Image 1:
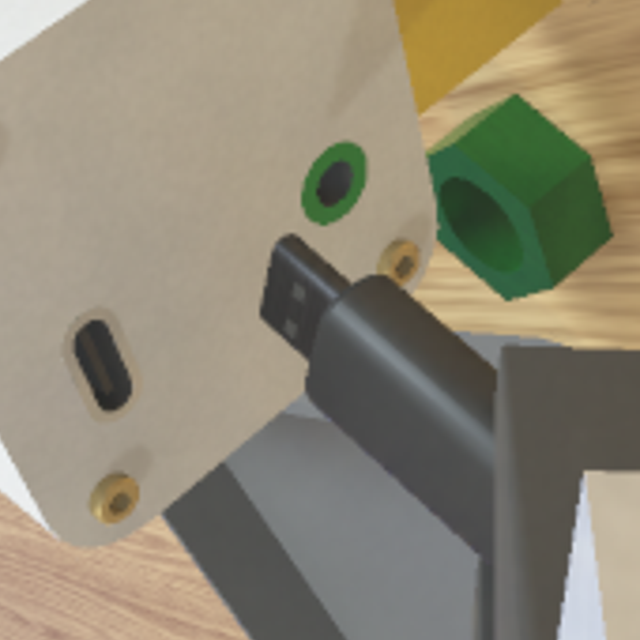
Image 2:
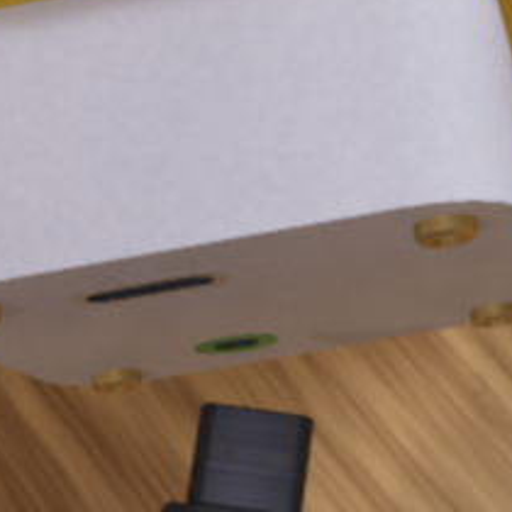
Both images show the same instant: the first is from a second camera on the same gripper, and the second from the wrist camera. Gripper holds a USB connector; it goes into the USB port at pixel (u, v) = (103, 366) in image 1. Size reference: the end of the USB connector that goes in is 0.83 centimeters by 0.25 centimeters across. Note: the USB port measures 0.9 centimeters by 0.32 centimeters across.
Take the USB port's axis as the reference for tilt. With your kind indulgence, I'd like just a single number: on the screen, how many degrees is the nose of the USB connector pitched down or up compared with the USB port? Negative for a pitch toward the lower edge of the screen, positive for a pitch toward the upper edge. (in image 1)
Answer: +7°

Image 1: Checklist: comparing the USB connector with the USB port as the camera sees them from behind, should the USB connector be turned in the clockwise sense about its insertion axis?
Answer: No

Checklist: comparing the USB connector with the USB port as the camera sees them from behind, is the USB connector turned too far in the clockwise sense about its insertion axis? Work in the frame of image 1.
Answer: Yes

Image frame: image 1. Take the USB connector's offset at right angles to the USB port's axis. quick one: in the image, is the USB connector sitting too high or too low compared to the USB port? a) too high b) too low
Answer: a

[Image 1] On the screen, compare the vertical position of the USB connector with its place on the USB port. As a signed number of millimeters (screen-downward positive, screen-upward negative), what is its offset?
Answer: -12.5 mm

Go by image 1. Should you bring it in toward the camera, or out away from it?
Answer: In toward the camera

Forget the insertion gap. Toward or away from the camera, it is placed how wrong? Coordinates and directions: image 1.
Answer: Too far away from the camera

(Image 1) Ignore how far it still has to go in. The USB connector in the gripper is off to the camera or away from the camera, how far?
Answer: Away from the camera, 1.5 mm.

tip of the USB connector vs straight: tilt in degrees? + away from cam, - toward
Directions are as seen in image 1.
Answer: -13°

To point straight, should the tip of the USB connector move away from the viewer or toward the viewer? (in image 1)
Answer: away
